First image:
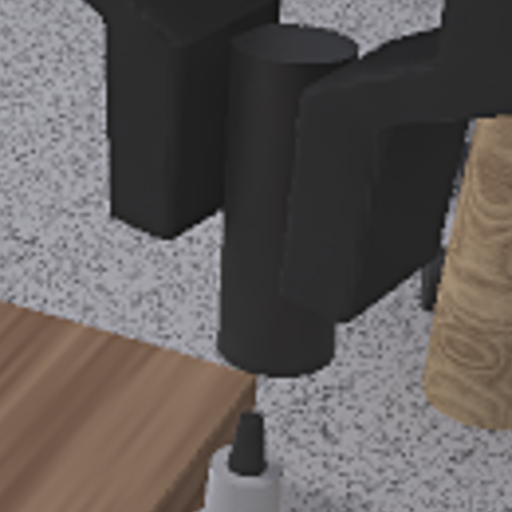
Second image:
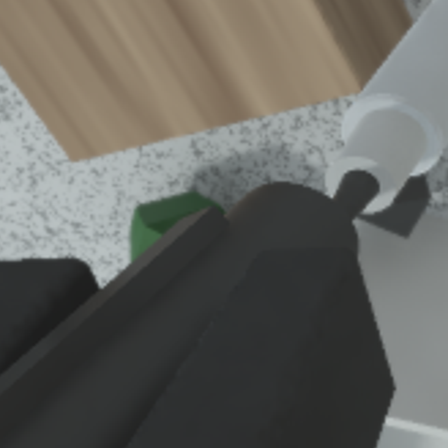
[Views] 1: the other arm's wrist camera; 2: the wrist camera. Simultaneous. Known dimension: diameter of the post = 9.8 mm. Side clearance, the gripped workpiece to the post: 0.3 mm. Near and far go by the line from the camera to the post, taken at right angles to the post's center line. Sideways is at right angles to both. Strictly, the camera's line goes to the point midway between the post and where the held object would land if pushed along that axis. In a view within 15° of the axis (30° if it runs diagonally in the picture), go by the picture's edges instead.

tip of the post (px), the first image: x=252, y=417
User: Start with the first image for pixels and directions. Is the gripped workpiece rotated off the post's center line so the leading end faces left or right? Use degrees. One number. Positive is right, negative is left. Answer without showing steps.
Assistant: 2
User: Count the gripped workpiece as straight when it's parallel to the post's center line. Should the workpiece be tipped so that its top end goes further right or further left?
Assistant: right
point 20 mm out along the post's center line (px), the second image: x=253, y=346
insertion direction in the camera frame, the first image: [-0.02, 0.76, 0.65]
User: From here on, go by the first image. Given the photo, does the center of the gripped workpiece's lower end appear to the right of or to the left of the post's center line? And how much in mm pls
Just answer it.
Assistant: 2.0 mm right
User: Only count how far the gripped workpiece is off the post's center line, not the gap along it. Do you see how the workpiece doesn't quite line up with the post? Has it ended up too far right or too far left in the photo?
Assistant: It's ended up too far right.
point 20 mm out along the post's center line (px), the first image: x=266, y=274
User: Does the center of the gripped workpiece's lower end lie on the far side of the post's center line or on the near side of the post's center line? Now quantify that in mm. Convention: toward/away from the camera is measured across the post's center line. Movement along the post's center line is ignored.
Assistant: 3.6 mm to the far side
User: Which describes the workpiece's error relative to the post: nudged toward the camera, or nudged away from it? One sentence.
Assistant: It's nudged away from the camera.
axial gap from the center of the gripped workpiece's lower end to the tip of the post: 7.4 mm
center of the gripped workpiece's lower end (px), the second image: x=298, y=233
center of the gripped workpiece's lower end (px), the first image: x=276, y=351
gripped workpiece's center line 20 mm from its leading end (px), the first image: x=286, y=195
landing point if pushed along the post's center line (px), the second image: x=327, y=192
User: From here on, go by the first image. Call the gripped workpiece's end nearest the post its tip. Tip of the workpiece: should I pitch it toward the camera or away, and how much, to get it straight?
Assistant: Away, 6°
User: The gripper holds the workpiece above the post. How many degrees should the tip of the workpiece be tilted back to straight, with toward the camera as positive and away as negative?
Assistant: -6°
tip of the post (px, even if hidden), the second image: x=337, y=220
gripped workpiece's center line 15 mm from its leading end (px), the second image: x=212, y=326
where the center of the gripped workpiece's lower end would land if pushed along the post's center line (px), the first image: x=270, y=402
